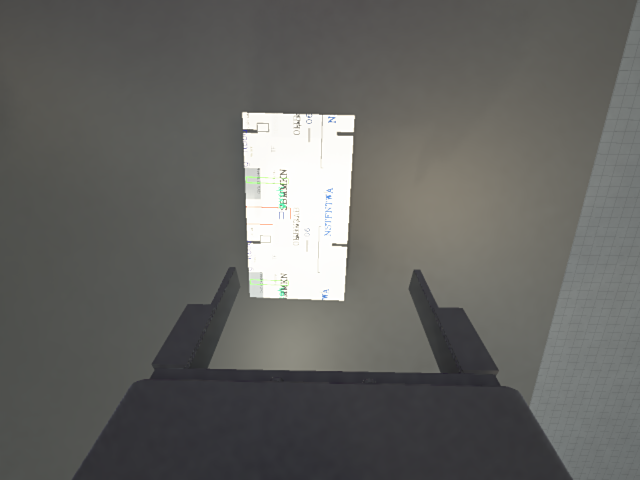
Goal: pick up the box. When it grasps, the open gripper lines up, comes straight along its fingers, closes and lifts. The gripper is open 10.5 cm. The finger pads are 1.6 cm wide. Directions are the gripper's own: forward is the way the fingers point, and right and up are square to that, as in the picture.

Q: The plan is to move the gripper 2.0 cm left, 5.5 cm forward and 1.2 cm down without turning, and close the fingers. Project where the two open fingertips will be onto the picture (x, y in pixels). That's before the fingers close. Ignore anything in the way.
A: [236, 242] and [364, 244]

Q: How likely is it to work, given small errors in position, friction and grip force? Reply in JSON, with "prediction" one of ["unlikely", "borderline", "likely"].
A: {"prediction": "likely"}
